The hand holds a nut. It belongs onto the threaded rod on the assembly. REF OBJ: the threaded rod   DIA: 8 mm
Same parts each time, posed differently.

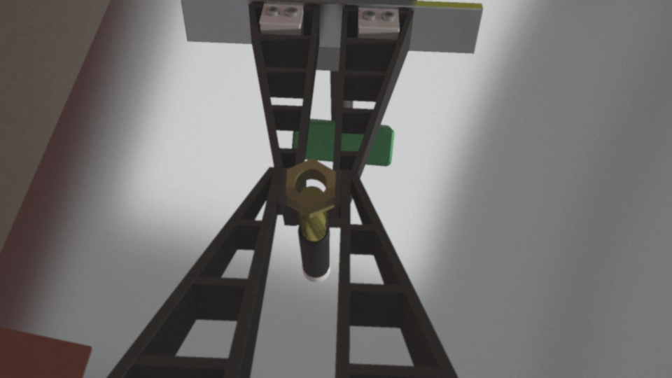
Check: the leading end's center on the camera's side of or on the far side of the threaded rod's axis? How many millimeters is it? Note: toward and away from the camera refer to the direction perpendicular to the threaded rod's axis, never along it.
0.1 mm to the camera's side
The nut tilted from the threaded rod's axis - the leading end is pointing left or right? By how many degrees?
0 deg
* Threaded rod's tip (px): (311, 198)
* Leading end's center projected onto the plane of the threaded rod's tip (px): (311, 198)
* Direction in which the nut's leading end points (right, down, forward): [-0.01, 0.40, 0.92]

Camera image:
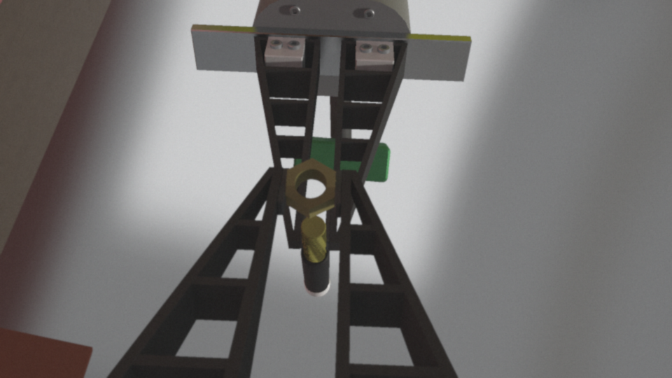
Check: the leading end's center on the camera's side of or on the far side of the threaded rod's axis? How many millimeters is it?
0.0 mm
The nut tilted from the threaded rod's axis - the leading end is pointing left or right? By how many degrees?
0 deg
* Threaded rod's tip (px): (313, 226)
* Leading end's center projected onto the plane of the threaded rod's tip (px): (313, 226)
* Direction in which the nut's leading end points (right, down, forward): [-0.01, 0.40, 0.92]

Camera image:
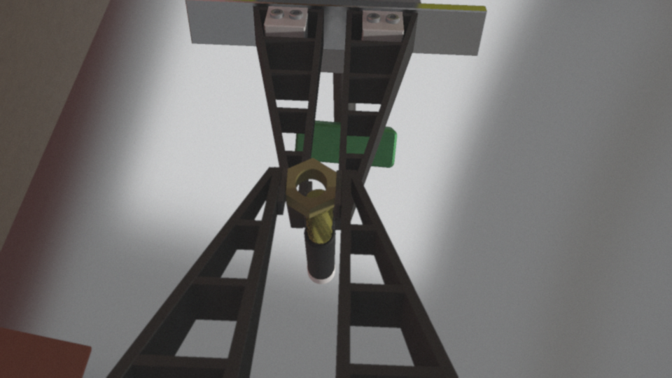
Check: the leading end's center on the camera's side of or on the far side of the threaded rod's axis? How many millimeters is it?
0.5 mm to the far side
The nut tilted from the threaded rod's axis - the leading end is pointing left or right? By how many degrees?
3 deg left
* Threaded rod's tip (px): (318, 201)
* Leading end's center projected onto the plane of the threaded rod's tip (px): (311, 199)
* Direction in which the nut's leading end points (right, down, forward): [-0.06, 0.41, 0.91]

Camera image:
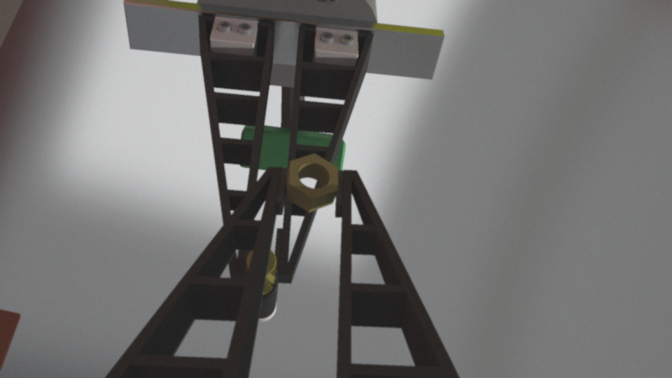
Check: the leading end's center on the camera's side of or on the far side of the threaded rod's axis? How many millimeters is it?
20.3 mm to the far side
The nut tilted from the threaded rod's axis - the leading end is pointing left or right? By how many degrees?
5 deg left
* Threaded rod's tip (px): (261, 260)
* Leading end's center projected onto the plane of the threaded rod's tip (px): (308, 192)
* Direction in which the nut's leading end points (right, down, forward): [-0.22, 0.57, 0.79]

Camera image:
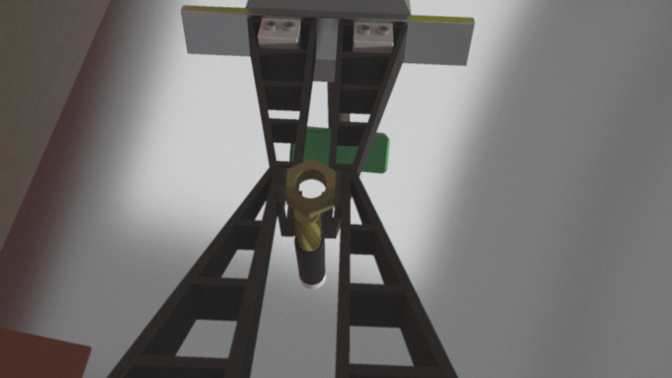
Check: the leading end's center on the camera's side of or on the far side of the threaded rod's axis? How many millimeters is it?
0.2 mm to the far side
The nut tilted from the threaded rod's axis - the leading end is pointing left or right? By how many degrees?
0 deg
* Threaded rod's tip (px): (307, 211)
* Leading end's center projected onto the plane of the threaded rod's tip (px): (312, 210)
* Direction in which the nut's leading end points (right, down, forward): [-0.01, 0.40, 0.92]

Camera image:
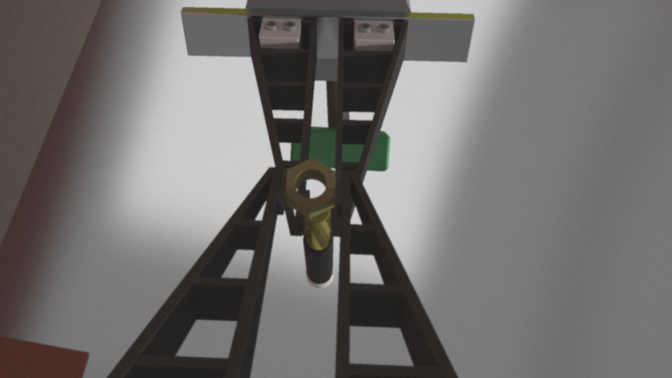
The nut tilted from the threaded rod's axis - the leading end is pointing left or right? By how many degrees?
0 deg
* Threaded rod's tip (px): (316, 210)
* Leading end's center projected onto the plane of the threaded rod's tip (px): (312, 210)
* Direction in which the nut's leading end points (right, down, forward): [-0.01, 0.40, 0.92]

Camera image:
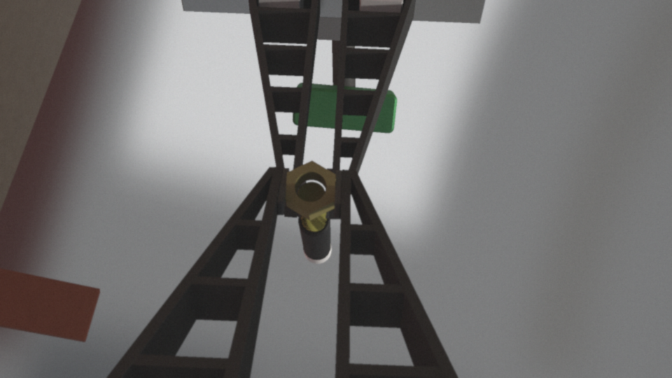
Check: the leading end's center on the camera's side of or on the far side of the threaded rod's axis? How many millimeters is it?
0.0 mm
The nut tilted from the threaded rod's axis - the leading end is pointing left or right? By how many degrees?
0 deg
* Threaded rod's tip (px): (311, 194)
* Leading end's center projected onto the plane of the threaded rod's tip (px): (311, 194)
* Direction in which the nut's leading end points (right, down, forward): [0.00, 0.31, 0.95]

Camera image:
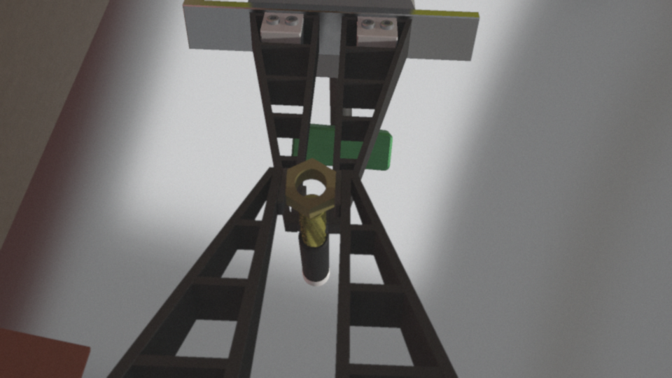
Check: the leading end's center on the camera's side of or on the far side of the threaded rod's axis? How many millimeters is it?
0.0 mm
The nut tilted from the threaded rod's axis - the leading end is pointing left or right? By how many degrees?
0 deg
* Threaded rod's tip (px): (311, 205)
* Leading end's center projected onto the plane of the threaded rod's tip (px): (312, 205)
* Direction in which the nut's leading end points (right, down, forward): [-0.02, 0.40, 0.91]
